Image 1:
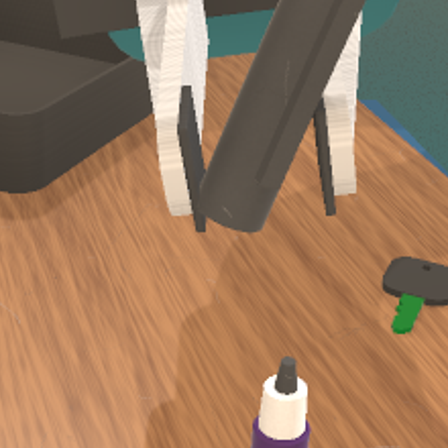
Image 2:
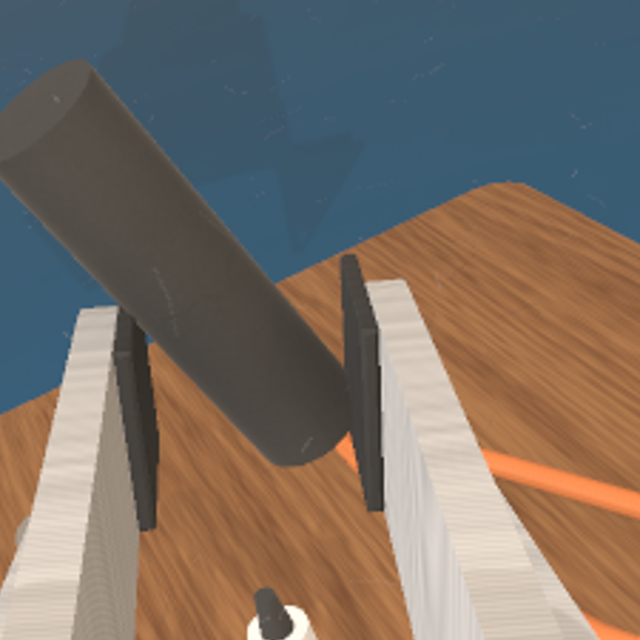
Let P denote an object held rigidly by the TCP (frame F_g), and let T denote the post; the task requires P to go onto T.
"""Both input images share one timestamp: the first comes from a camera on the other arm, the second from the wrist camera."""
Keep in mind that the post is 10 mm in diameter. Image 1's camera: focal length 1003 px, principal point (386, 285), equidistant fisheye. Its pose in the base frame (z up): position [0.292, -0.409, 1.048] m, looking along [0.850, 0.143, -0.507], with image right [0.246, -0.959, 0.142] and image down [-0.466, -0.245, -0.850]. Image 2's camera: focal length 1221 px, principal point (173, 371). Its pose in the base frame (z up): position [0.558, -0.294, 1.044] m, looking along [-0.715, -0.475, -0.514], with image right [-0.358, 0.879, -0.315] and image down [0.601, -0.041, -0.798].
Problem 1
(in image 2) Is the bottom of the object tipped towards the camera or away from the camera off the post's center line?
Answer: Away
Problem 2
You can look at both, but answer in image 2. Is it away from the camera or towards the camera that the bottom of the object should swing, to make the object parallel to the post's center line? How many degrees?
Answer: Towards, 4°
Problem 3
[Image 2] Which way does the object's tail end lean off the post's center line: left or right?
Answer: Left
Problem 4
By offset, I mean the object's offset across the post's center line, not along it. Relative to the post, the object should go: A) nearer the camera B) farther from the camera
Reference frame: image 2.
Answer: B
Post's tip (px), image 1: (288, 360)
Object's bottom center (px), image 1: (228, 214)
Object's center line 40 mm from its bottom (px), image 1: (312, 22)
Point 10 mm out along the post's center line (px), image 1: (293, 319)
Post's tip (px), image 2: (264, 595)
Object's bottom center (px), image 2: (310, 420)
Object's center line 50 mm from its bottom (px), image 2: (41, 118)
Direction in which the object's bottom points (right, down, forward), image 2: [0.59, 0.61, 0.53]
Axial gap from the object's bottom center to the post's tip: 29.9 mm
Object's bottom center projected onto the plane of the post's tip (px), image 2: (368, 596)
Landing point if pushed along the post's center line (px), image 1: (219, 343)
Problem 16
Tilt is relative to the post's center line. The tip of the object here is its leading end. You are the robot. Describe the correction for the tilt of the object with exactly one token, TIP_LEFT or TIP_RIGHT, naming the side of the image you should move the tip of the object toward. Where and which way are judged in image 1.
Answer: TIP_RIGHT
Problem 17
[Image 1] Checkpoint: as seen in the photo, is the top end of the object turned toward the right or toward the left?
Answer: right
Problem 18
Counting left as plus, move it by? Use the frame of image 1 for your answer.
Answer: -14.4 mm
